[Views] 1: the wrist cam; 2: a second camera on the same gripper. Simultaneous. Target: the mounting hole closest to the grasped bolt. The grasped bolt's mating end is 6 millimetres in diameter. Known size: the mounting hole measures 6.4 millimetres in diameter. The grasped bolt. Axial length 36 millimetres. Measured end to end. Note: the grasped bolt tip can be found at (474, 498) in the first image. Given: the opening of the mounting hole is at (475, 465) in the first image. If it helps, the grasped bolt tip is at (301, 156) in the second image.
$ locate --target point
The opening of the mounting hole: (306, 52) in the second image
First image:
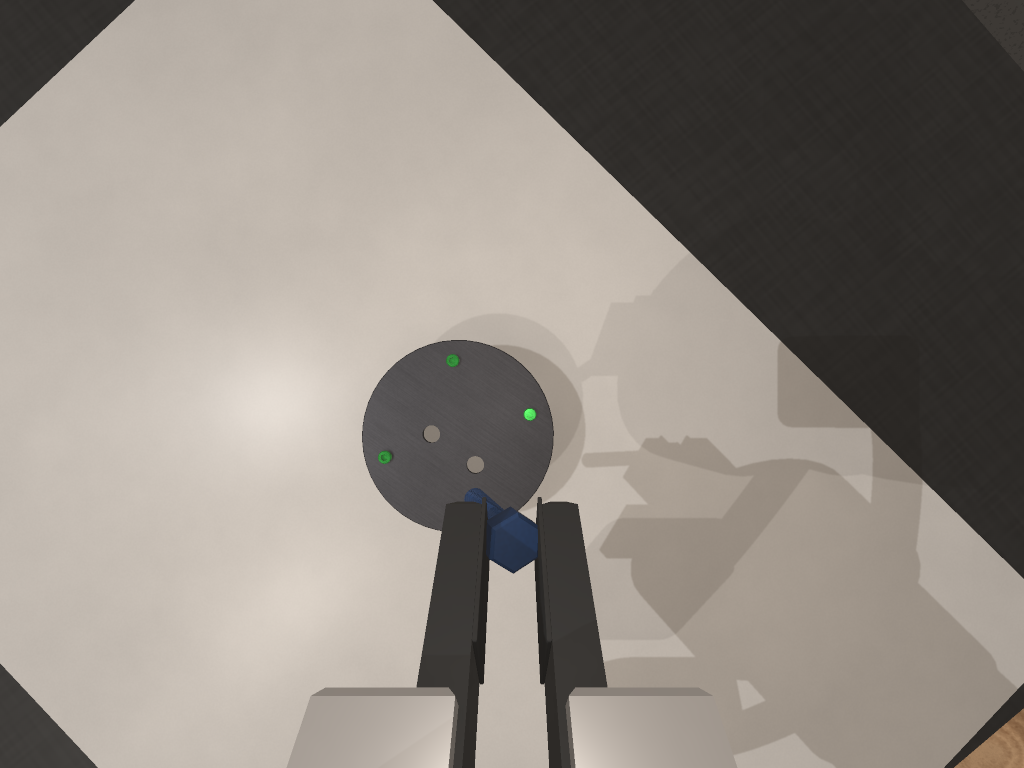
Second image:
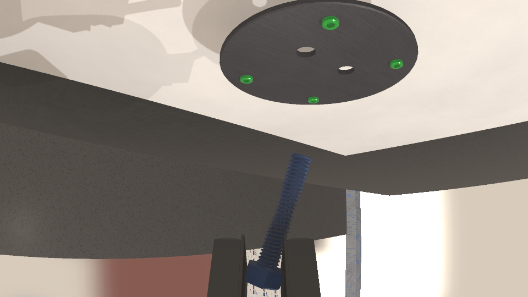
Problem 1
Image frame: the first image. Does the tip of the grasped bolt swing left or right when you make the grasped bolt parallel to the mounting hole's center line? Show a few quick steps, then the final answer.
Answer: Tip at (474, 498)
30 mm back along its center line: (506, 533)
If it were straight, that would be at (458, 542)
The difference has a component of 47.3 px right
At about 5.18 px/mm, that's 47.3 / 5.18 = 9.1 mm
Its tail end leans asin(9.1 / 30) = 18° that way, so its tip points left
Answer: right
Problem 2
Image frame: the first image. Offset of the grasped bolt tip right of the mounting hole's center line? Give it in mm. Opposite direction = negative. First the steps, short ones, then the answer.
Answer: Tip at (474, 498), mounting hole at (475, 465)
Gap along the axis ≈ 34.4 mm
Pushed straight in, it lands at (484, 472)
Its miss has a component of 8.9 px right
Scale that way ≈ 2.74 px/mm
Offset = 8.9 / 2.74 = 3.2 mm
Answer: 3.2
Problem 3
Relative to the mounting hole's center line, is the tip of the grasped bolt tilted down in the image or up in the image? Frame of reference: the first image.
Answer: down
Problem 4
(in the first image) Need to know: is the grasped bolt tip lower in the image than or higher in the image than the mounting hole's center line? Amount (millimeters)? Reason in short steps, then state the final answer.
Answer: Tip at (474, 498), mounting hole at (475, 465)
Gap along the axis ≈ 34.4 mm
Pushed straight in, it lands at (484, 472)
Its miss has a component of 7.3 px down in the image
Scale that way ≈ 2.76 px/mm
Offset = 7.3 / 2.76 = 2.6 mm
Answer: 2.6 mm lower
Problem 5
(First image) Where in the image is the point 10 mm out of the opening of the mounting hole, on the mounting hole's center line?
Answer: (472, 470)
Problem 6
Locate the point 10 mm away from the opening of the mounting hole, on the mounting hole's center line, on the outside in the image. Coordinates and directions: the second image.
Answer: (307, 79)
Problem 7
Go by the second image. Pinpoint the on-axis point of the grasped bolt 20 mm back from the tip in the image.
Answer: (279, 227)
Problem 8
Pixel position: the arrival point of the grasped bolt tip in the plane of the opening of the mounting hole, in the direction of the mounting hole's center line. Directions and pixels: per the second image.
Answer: (296, 47)
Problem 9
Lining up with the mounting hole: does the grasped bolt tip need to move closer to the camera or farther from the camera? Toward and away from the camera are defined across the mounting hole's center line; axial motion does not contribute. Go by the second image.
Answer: farther
